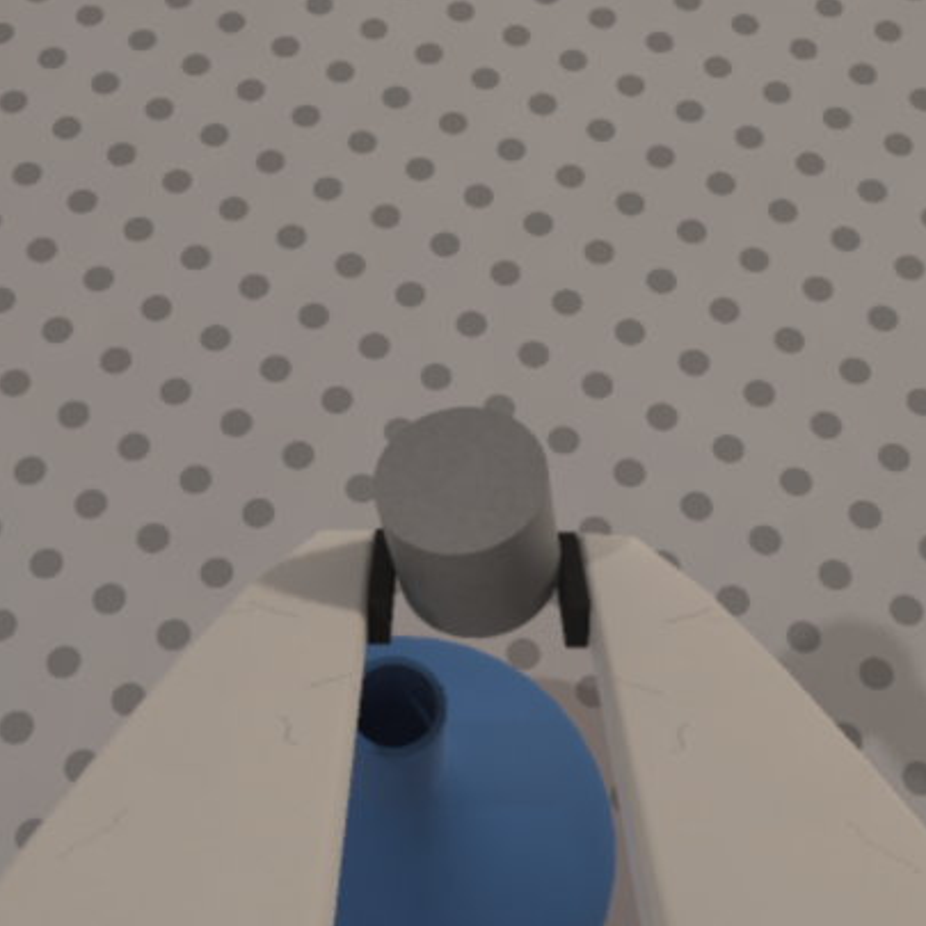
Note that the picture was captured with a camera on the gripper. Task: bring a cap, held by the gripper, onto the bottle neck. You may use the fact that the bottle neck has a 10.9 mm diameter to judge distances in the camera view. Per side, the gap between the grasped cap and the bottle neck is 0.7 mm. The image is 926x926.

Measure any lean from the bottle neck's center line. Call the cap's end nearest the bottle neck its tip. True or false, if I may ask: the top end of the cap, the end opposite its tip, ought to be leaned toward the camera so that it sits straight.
True
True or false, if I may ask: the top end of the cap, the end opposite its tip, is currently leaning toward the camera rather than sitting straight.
False
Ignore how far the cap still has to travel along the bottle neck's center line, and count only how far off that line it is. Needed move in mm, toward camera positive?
10 mm
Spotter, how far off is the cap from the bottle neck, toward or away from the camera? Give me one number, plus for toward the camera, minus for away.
-10 mm
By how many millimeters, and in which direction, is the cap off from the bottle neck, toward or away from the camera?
10 mm away from the camera
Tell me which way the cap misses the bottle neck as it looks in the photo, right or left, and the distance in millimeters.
Right, 8 millimeters
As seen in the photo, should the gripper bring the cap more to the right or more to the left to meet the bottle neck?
It should bring it more to the left.
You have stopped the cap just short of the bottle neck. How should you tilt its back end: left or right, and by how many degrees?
Right, 8.0°
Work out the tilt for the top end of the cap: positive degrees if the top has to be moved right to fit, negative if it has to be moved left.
+8.0°
